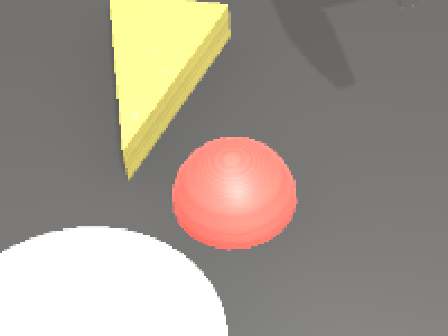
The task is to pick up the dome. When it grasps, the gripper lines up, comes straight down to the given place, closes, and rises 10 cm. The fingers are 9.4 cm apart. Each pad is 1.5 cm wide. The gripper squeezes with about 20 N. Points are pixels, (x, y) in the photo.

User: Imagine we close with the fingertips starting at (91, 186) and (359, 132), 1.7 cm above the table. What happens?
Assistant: It slips out of the fingers as they lift.
